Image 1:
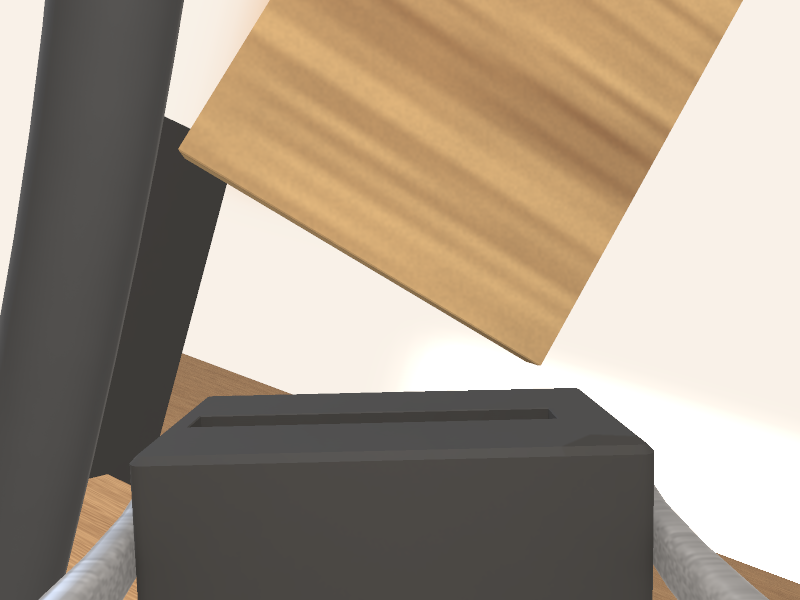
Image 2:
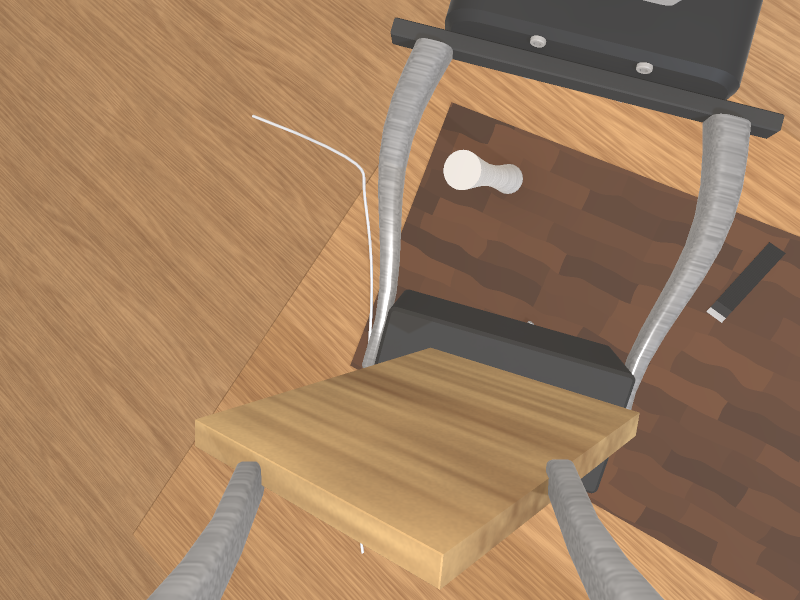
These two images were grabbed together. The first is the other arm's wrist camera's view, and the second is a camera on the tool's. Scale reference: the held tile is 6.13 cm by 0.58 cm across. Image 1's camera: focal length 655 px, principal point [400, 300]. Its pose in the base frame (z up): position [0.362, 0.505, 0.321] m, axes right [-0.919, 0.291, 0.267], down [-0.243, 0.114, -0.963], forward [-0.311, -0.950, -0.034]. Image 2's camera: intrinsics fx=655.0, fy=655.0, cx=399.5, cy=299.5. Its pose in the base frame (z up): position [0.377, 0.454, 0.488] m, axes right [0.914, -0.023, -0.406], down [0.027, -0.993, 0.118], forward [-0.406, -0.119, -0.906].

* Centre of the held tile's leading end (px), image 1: [366, 264]
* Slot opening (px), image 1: [374, 417]
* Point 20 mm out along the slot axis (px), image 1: [371, 303]
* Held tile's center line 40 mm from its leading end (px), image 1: [496, 40]
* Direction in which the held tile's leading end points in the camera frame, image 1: [-0.50, 0.86, -0.07]
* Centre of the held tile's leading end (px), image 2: [522, 386]
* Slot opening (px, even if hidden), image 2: [503, 404]
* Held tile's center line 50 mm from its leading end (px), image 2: [402, 442]
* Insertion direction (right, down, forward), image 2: [0.12, -0.16, 0.98]
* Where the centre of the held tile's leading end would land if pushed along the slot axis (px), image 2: [517, 361]
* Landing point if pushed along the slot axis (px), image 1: [370, 441]

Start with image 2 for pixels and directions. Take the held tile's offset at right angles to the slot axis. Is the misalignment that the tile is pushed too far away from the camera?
No

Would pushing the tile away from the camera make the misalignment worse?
No

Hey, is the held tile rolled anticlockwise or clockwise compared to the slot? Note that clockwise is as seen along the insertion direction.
Anticlockwise

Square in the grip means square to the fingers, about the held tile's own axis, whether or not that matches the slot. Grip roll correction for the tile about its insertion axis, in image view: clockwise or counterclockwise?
counterclockwise

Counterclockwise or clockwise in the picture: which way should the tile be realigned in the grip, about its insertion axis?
counterclockwise
